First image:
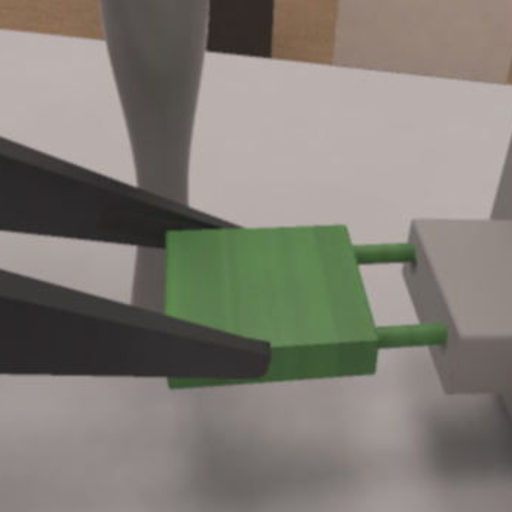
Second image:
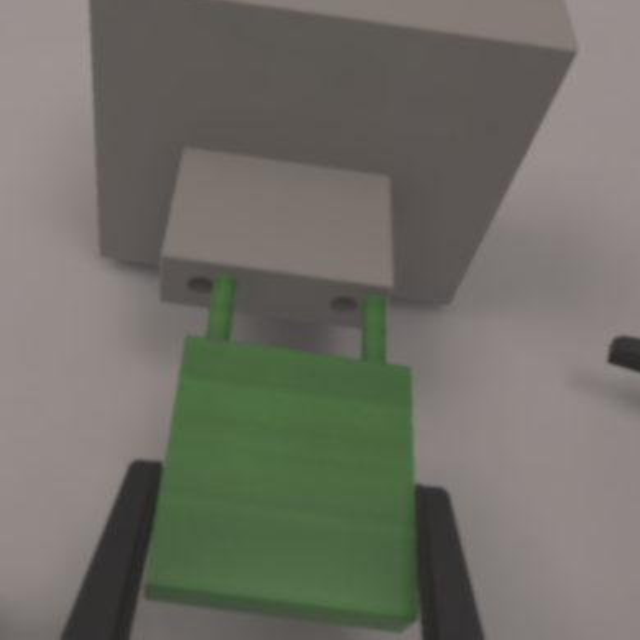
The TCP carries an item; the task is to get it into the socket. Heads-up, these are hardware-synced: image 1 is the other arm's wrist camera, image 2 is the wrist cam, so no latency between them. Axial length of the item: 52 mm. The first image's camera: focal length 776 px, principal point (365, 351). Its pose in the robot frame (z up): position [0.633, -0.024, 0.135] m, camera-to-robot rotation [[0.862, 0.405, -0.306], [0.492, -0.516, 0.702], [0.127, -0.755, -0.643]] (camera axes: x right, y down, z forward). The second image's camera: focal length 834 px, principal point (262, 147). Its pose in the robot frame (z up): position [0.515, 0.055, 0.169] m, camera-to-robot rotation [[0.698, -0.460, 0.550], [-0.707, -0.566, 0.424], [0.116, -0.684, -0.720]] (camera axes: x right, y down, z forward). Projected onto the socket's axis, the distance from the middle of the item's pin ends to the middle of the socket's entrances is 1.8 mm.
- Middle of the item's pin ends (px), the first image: (428, 290)
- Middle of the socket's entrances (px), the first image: (427, 301)
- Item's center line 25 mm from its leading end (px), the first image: (306, 297)
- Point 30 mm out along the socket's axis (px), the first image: (286, 301)
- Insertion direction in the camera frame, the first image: [0.98, -0.02, 0.21]
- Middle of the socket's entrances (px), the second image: (273, 295)
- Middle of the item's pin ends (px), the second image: (300, 288)
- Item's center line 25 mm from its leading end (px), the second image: (290, 424)
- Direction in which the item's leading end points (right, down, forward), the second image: [0.09, -0.76, 0.65]
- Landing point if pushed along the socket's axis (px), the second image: (300, 280)
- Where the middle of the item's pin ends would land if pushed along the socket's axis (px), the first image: (437, 290)

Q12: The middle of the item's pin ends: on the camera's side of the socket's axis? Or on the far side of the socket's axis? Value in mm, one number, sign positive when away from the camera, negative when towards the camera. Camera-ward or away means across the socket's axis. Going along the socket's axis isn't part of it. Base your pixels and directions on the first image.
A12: -7.0

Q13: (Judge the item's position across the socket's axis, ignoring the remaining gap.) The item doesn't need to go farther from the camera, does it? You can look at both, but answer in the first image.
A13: Yes, it does.

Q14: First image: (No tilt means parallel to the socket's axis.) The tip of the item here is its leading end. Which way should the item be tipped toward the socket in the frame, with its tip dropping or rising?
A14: dropping

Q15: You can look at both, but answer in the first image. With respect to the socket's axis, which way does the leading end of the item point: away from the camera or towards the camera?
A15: Towards

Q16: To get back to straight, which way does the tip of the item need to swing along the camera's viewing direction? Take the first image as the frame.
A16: Away from the camera

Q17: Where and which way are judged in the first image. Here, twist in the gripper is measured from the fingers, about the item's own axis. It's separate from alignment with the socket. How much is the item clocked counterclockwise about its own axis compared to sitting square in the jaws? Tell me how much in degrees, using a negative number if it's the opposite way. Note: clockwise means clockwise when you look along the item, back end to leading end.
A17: -7

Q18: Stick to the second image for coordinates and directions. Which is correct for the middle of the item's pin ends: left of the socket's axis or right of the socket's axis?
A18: Right

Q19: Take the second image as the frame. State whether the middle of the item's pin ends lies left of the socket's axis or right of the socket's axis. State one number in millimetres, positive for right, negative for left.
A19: +4.8
